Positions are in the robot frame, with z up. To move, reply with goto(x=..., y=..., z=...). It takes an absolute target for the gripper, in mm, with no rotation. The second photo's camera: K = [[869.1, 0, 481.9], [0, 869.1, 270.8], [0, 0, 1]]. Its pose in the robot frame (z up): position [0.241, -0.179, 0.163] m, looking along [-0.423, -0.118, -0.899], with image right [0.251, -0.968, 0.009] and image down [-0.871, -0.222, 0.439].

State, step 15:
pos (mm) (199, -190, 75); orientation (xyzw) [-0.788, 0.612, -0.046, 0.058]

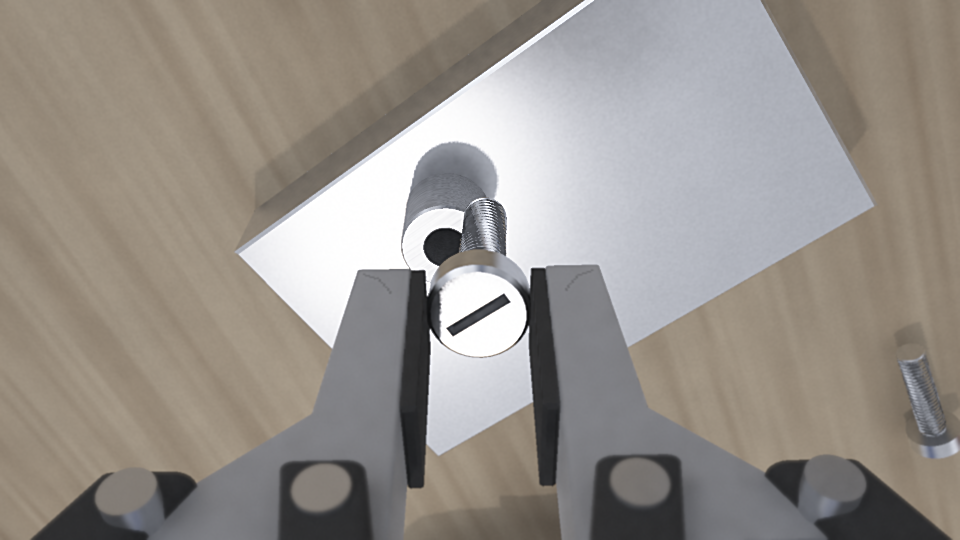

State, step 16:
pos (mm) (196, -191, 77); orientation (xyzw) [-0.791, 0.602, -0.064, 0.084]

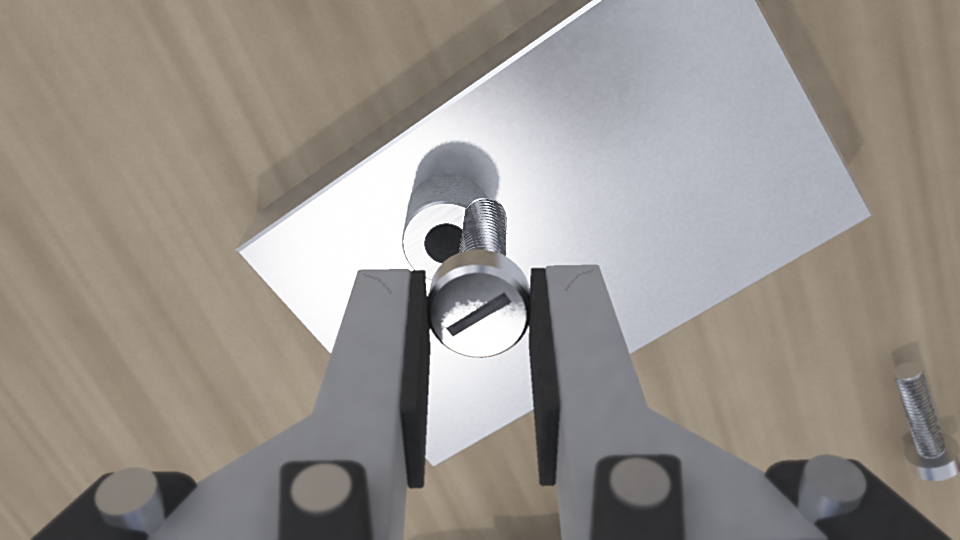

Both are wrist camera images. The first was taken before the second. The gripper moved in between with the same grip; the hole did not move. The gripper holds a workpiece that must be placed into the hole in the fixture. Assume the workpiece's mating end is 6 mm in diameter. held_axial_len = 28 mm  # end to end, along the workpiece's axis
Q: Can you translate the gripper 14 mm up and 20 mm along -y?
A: goto(x=196, y=-211, z=91)

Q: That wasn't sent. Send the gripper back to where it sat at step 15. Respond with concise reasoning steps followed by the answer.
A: Now at (196, -191, 77)
Move by (3, 1, -2)
x: 196 + 3 = 199
y: -191 + 1 = -190
z: 77 - 2 = 75
So: goto(x=199, y=-190, z=75)

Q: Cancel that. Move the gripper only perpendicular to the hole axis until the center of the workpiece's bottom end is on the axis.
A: goto(x=181, y=-189, z=77)
